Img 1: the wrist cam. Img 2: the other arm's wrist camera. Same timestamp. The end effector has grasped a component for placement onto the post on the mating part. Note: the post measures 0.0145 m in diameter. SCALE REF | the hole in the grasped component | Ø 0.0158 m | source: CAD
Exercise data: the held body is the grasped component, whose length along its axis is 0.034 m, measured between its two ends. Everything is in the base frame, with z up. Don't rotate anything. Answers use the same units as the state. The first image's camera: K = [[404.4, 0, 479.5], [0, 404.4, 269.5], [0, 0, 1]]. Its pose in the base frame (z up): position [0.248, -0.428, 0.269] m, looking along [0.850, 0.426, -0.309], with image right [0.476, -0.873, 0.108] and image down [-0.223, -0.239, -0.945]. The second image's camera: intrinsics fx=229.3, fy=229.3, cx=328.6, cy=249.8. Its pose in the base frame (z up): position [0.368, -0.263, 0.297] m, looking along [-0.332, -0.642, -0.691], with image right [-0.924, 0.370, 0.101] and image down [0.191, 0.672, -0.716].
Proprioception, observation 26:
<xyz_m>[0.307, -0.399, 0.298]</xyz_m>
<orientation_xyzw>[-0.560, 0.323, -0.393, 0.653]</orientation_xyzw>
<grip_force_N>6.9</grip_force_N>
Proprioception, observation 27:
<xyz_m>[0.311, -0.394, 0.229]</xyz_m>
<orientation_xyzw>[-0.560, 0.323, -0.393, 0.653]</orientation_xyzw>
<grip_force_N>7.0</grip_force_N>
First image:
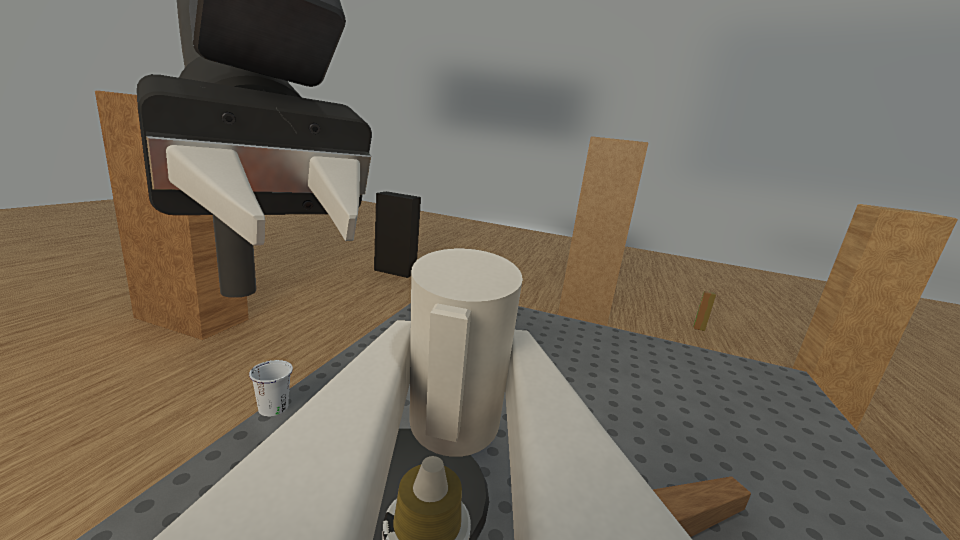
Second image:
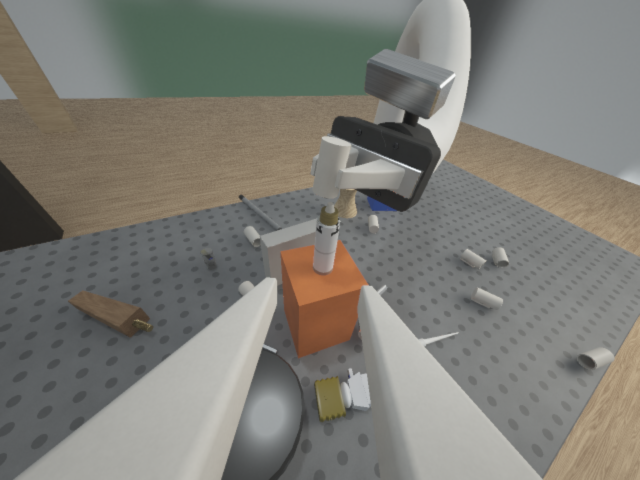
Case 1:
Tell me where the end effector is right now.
[0.311, -0.394, 0.229]
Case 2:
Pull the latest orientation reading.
[-0.560, 0.323, -0.393, 0.653]
